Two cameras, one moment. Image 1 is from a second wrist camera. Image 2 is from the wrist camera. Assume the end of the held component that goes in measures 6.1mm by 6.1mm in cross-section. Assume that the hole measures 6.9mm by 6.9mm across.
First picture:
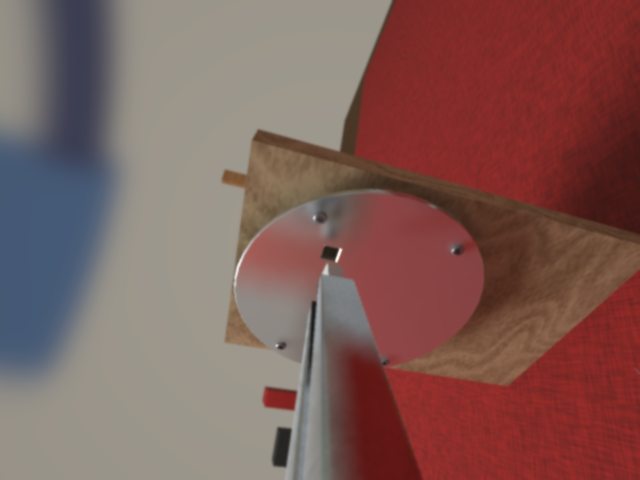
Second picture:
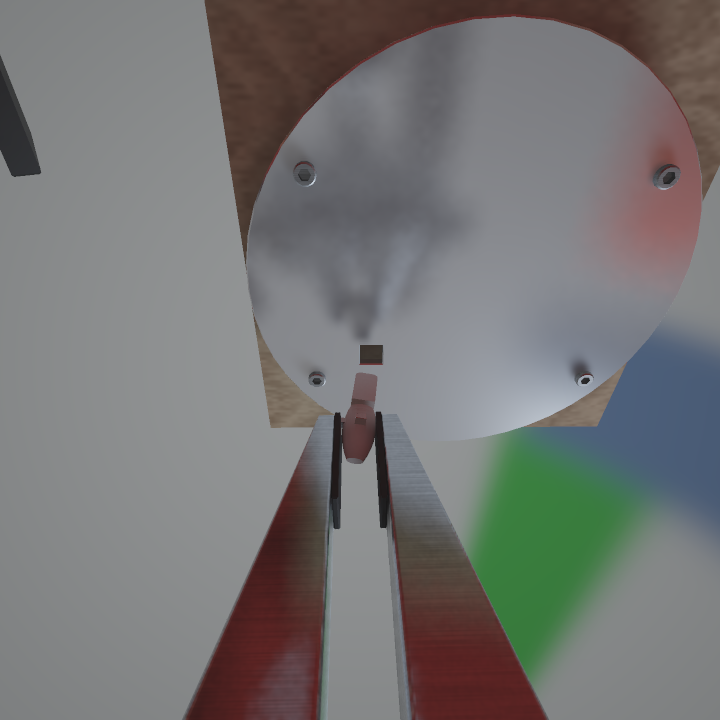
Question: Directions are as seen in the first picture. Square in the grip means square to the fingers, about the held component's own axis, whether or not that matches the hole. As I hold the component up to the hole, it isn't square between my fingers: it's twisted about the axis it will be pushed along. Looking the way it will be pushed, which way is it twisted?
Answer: Clockwise
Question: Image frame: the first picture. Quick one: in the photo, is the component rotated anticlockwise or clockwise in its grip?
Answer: It's rotated clockwise in its grip.
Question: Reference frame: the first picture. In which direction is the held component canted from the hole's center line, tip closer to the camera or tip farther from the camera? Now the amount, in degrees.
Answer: farther, 6 degrees
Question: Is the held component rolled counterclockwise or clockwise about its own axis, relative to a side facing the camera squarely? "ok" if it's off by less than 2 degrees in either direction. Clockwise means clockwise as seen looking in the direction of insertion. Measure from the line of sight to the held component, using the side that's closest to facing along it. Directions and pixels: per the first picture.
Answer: clockwise
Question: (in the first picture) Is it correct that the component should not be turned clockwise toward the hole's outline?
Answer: Yes
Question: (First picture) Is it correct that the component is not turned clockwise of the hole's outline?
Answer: No
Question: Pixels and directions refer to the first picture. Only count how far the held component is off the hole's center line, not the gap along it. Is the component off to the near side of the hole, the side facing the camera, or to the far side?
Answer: near
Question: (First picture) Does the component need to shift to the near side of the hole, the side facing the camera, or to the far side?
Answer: far
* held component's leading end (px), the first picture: [331, 267]
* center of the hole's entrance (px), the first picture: [330, 253]
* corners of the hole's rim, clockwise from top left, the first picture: [324, 246], [340, 249], [335, 261], [320, 258]
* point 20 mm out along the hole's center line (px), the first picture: [331, 286]
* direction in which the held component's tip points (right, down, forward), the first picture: [-0.05, -0.50, 0.87]
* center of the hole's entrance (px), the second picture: [371, 355]
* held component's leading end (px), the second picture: [366, 378]
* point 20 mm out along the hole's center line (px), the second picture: [374, 398]
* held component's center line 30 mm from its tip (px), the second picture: [354, 460]
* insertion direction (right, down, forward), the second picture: [-0.02, -0.59, 0.81]
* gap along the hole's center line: 11.2 mm
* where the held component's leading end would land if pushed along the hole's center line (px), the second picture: [365, 355]
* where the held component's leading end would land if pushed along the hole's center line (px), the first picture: [331, 250]
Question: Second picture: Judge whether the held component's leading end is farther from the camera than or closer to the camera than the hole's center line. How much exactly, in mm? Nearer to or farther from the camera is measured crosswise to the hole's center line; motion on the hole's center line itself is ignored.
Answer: farther, 0.1 mm
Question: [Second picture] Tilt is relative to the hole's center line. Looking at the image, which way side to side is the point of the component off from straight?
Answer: Right
